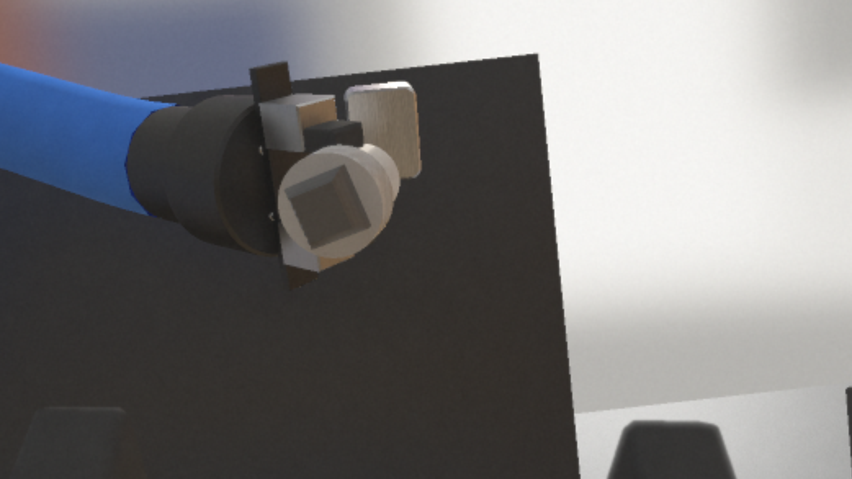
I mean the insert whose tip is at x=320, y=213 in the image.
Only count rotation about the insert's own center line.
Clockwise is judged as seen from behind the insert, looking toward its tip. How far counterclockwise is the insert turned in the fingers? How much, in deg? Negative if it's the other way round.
-18.6
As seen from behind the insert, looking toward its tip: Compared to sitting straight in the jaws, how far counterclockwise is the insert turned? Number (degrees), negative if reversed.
-18.6
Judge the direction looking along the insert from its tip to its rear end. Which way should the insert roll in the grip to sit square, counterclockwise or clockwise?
Clockwise
